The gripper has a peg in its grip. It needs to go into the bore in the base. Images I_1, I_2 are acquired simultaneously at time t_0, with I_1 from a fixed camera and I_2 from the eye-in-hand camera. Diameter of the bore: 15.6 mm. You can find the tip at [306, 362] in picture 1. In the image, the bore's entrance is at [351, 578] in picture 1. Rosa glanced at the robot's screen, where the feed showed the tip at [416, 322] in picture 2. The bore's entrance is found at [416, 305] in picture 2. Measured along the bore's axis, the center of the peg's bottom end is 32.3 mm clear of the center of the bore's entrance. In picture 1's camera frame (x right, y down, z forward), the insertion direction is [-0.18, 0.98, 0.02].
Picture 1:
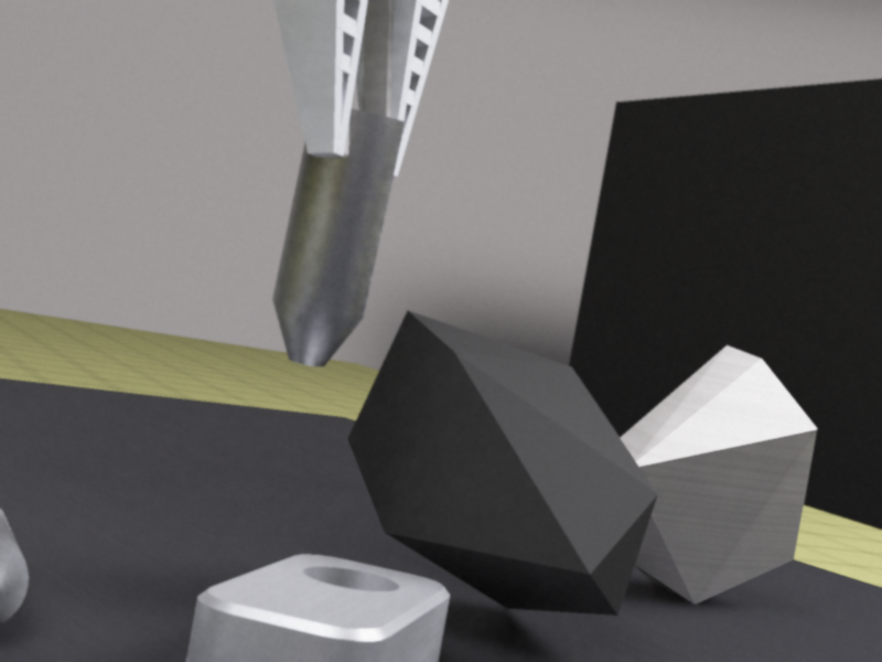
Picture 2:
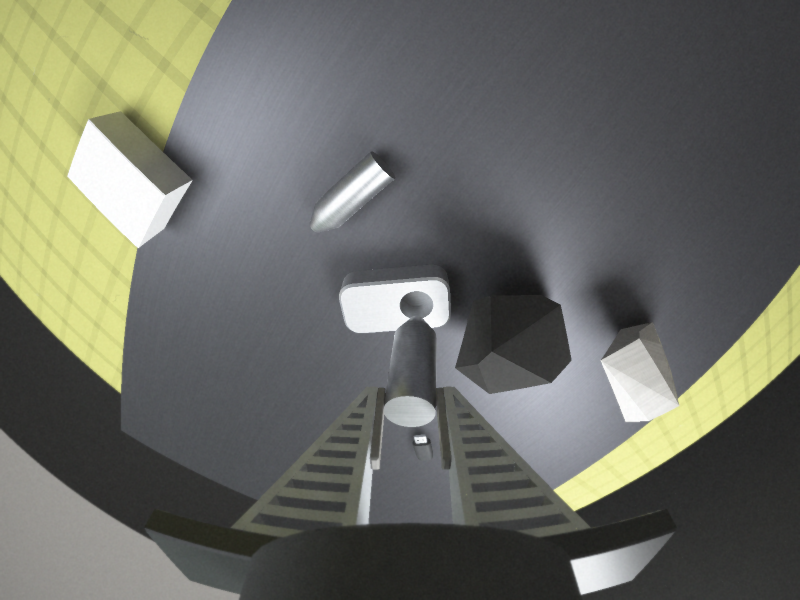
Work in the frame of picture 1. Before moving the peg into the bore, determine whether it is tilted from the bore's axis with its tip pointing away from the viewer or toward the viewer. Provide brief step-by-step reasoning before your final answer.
If it were straight, the peg would be seen about 87° from end-on
It's seen about 82° from end-on
Its rear end leans 87 - 82 = 5° toward the viewer, so its tip points away from the viewer
Final answer: Away

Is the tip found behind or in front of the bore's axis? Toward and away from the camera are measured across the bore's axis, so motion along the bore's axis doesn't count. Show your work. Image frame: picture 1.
Picture 1: tip at [306, 362], bore at [351, 578]
Picture 2: tip at [416, 322], bore at [416, 305]
Let g be the gap along the axis, d the offset away from picture 1's camera, and s the offset to the right in picture 1
s ≈ -13.0 mm
In picture 1 it looks 32.6 mm out along the axis: 0.98 g + 0.19 d + 0.01 s = 32.6
In picture 2 it looks -0.1 mm across the axis (right is positive): 0.93 d + 0.36 s = -0.1
Solving: g = 32.4 mm, d = 4.9 mm
Final answer: Behind
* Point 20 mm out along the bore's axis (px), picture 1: [373, 454]
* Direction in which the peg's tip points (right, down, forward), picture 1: [-0.21, 0.97, 0.10]
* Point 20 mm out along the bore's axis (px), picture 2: [417, 331]
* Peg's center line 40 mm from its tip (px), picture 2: [409, 409]
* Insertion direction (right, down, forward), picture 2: [0.00, -0.51, 0.86]
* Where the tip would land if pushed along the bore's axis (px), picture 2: [415, 279]
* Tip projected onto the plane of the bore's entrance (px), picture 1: [271, 559]

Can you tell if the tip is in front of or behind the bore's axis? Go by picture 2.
In front
